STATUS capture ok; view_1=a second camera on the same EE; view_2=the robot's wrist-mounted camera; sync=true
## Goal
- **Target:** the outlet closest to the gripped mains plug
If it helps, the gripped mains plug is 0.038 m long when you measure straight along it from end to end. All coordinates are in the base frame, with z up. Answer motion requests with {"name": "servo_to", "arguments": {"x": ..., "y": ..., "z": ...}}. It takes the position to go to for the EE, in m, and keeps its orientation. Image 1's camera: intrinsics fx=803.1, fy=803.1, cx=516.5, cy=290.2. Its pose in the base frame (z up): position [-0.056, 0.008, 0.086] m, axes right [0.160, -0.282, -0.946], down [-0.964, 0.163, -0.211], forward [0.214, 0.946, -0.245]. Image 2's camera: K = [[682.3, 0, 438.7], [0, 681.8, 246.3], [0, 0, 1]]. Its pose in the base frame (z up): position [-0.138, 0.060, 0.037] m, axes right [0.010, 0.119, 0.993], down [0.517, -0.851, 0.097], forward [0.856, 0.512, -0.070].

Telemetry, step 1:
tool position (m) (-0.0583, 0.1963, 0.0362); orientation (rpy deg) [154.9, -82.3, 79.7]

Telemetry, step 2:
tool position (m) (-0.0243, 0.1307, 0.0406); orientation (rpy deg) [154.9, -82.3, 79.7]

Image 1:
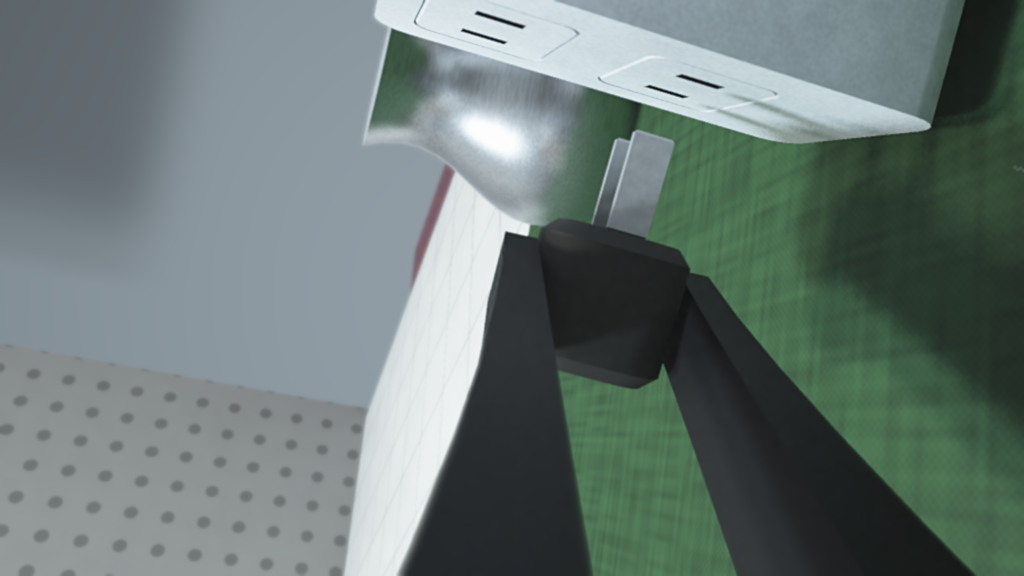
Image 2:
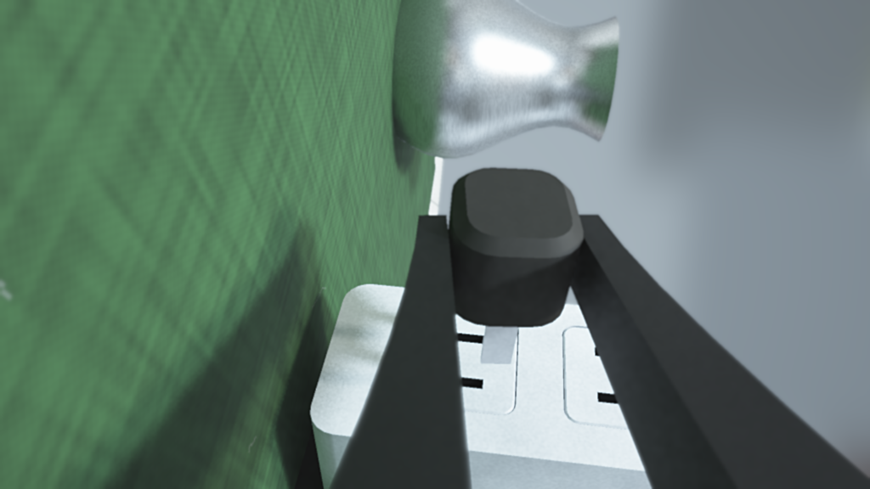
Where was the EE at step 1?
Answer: (-0.0583, 0.1963, 0.0362)
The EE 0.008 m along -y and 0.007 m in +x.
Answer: {"name": "servo_to", "arguments": {"x": -0.0173, "y": 0.1227, "z": 0.0406}}
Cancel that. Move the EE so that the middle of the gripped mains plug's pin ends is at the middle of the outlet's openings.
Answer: {"name": "servo_to", "arguments": {"x": -0.0142, "y": 0.1293, "z": 0.0358}}
